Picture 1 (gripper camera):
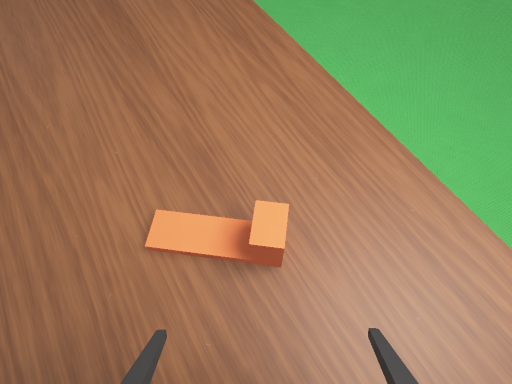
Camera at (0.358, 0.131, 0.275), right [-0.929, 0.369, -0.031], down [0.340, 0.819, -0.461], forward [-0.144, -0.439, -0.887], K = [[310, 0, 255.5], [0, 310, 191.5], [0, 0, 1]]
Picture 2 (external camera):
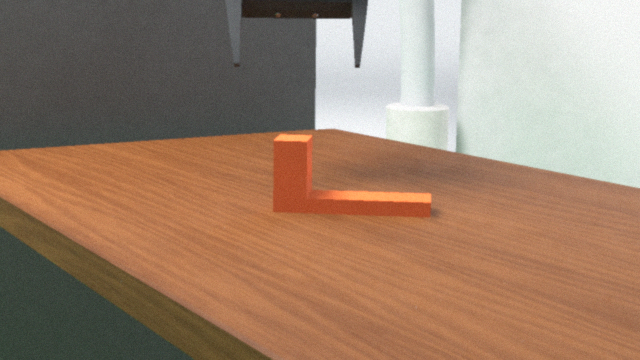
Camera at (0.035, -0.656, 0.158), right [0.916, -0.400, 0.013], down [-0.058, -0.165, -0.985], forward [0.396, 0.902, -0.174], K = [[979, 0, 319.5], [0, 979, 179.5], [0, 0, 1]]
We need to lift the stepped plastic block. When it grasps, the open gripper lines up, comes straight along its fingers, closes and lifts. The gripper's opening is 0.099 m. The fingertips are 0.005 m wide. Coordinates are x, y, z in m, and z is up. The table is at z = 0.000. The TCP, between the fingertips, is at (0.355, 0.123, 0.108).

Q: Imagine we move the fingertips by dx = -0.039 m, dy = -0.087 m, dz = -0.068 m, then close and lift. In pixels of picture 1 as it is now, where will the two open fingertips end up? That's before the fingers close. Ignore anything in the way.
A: (209, 212) and (329, 210)

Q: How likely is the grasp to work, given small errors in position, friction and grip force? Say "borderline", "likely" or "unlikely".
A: likely
